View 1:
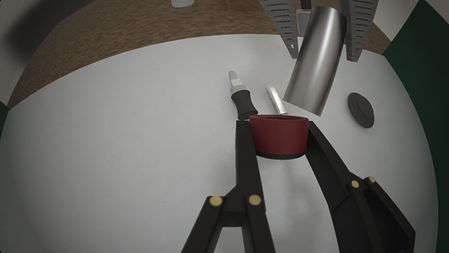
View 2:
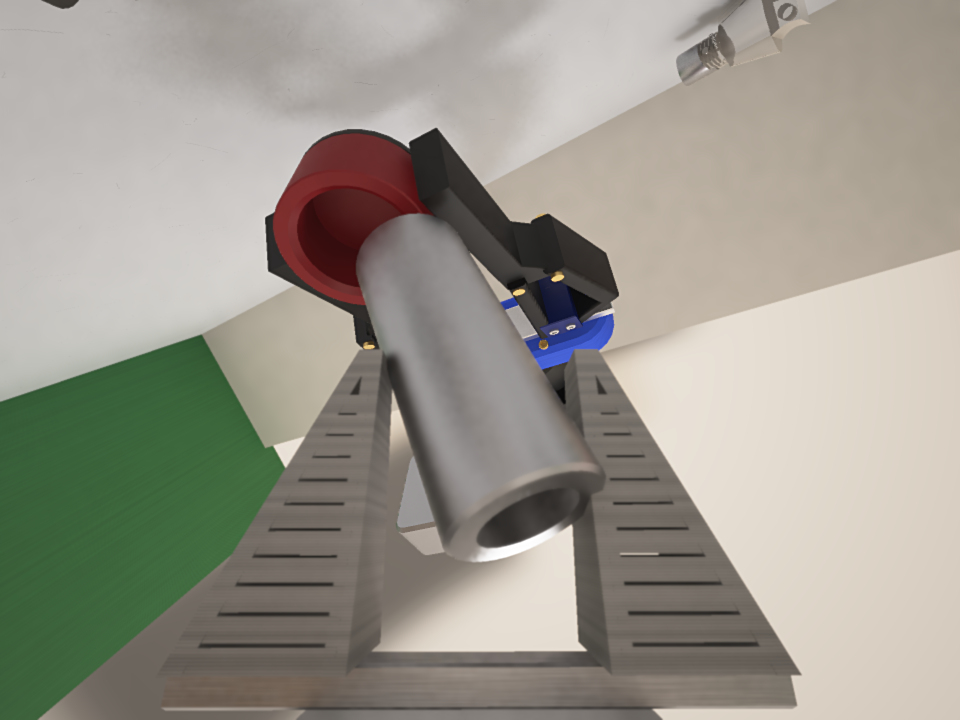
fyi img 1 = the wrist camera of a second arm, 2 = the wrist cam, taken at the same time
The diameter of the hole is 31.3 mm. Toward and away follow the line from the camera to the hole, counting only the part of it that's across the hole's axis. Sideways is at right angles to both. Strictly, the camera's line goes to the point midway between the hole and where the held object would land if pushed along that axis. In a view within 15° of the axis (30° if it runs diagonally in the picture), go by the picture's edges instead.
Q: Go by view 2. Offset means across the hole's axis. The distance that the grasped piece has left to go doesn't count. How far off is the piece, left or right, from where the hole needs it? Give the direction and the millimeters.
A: 15.0 mm right

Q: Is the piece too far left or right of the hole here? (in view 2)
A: right

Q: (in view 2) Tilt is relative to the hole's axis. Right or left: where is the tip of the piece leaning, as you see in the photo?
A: left

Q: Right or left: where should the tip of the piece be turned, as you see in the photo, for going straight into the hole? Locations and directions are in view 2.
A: right

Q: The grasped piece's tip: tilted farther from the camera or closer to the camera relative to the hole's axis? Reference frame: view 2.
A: farther
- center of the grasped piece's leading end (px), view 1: (301, 108)
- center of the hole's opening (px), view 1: (279, 116)
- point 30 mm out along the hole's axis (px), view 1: (279, 74)
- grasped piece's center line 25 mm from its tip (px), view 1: (313, 74)
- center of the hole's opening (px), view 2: (355, 246)
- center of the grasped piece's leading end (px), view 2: (412, 264)
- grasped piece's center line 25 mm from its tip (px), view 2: (440, 327)
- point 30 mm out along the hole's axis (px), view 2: (332, 325)
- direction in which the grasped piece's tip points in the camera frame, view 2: [-0.35, -0.69, 0.63]
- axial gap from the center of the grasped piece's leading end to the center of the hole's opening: 6.8 mm
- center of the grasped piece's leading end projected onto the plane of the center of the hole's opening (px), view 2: (414, 249)
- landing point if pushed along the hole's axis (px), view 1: (301, 118)
